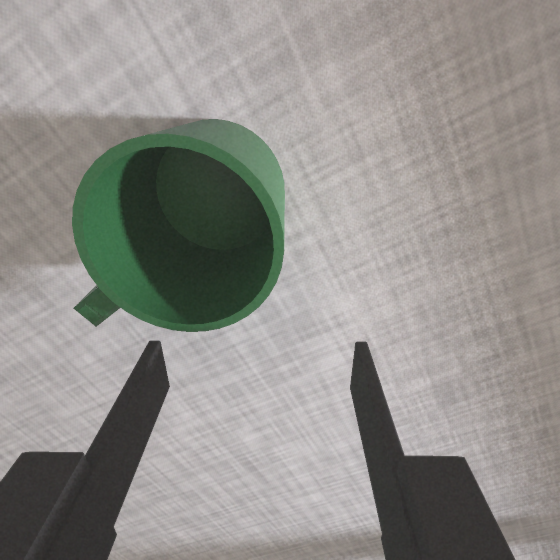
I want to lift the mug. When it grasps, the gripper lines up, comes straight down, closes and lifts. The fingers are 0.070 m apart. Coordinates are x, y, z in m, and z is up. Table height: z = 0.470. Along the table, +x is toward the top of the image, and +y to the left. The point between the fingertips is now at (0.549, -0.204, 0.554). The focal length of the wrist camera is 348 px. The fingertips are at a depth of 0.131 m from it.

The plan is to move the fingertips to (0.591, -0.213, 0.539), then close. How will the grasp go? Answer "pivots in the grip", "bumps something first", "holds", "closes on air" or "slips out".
holds

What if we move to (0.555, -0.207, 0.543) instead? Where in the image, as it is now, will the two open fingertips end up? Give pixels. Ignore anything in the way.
(178, 332) and (355, 333)
